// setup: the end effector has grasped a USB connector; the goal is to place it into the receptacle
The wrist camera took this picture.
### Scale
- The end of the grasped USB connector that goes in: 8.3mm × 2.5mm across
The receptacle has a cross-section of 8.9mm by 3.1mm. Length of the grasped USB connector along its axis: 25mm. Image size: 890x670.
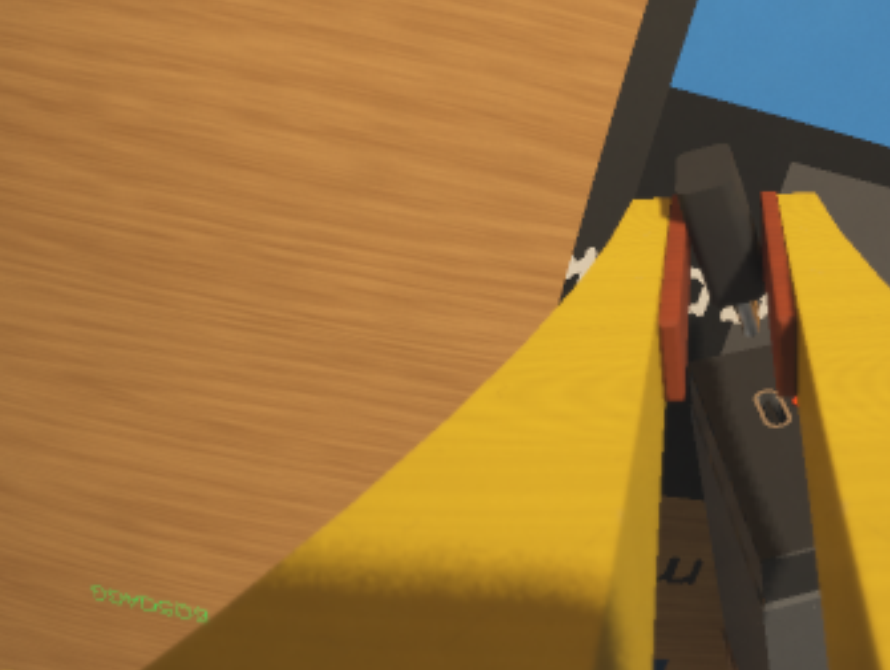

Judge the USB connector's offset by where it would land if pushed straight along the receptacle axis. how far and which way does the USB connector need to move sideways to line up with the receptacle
1.9 mm right

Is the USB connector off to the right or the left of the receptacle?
It's off to the left.

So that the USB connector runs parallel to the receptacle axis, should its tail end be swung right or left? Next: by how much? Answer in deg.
right, 9°

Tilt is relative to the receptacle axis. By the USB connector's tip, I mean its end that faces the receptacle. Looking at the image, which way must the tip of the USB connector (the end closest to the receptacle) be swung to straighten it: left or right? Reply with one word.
left

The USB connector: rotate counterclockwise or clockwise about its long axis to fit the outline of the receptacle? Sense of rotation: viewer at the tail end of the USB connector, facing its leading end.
counterclockwise

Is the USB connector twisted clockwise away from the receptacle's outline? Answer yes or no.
Yes

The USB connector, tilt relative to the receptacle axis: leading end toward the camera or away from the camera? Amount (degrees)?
away, 6°

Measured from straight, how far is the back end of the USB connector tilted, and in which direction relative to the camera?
6°, toward the camera

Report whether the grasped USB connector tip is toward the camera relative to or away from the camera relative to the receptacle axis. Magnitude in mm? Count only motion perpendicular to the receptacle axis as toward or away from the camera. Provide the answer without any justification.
toward, 4.5 mm
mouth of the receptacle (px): (772, 408)
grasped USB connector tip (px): (750, 319)
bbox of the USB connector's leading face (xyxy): [741, 301, 760, 337]
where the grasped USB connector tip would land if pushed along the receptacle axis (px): (761, 427)
